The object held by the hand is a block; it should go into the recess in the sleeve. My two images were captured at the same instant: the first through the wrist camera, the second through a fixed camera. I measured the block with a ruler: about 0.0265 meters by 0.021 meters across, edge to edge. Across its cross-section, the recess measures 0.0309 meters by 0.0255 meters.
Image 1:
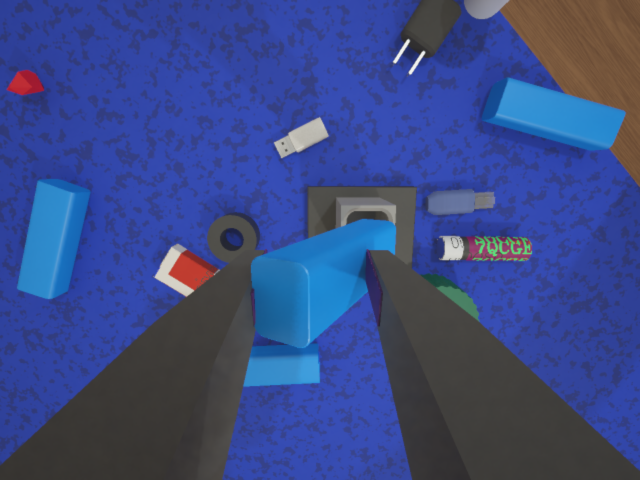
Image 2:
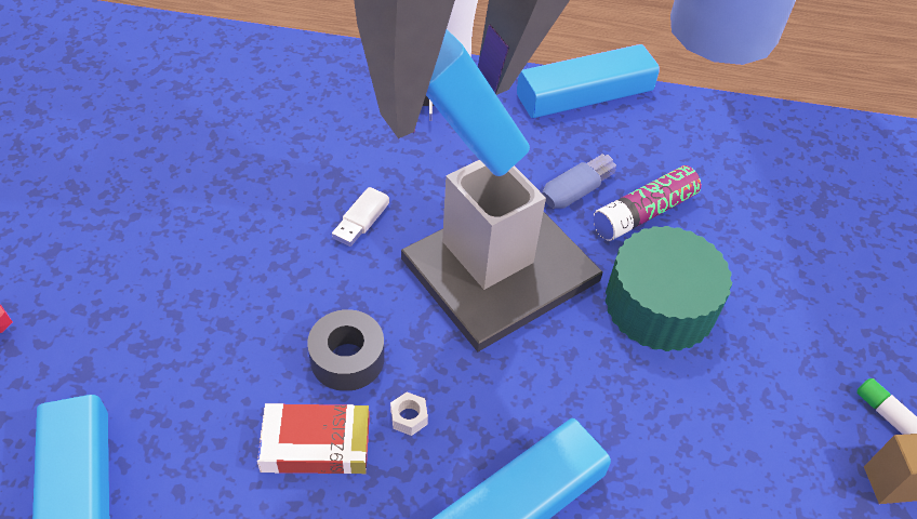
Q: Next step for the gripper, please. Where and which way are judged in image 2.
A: Swing the block's tail end 22 deg right and 21 deg farther from the camera, pivoting on its tip. Then slide it straight in.
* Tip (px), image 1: (375, 245)
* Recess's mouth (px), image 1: (367, 236)
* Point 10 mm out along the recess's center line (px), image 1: (370, 240)
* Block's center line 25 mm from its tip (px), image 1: (356, 256)
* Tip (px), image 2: (498, 146)
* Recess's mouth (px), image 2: (495, 186)
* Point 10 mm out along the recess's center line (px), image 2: (497, 172)
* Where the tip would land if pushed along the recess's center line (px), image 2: (494, 185)
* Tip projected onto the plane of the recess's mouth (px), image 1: (367, 235)
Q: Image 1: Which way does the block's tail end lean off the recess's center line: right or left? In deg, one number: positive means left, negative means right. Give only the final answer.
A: +30
